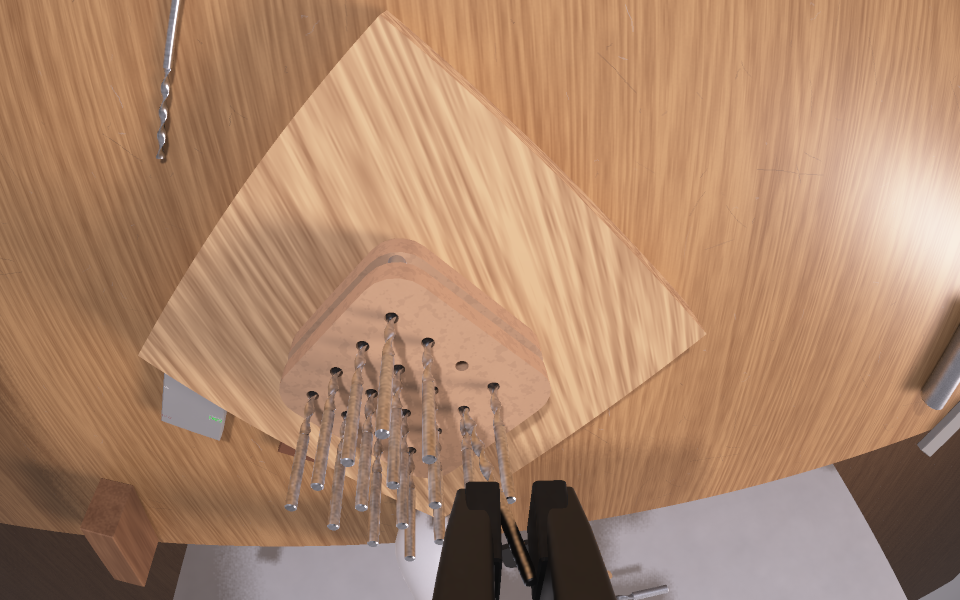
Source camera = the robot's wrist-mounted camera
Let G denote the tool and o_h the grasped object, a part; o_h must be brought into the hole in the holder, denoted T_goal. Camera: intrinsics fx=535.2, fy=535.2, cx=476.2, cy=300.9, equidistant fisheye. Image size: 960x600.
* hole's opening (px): (461, 366)
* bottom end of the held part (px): (465, 412)
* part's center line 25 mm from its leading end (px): (492, 482)
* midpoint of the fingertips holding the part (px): (513, 506)
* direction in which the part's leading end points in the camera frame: [-0.25, -0.47, 0.85]
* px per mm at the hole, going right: 3.6
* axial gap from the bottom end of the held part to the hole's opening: 15.1 mm
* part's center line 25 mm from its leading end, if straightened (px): (472, 491)
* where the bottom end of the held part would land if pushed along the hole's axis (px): (462, 373)

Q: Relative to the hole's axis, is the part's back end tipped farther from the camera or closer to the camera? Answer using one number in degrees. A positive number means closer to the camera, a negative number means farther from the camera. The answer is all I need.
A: 5

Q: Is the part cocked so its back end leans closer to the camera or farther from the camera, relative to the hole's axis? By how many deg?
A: 5° closer

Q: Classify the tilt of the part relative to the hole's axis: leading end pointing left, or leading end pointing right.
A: left

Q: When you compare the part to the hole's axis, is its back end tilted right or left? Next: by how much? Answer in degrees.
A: 11° right

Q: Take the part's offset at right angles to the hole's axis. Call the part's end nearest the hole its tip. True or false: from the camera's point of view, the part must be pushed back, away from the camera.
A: False

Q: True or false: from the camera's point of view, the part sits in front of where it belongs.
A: False
